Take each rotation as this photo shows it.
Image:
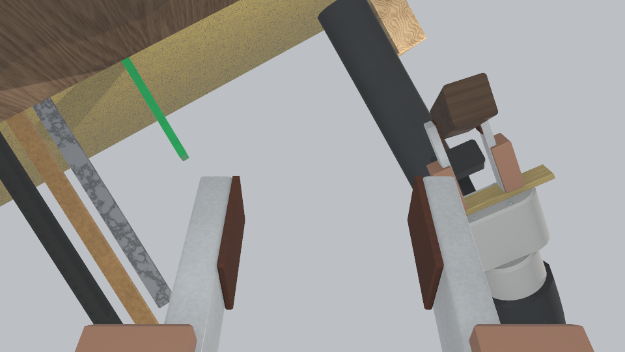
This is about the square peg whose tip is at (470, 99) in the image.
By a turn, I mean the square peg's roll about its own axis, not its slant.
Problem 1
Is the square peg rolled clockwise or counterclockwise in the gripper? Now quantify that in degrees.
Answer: 7° clockwise
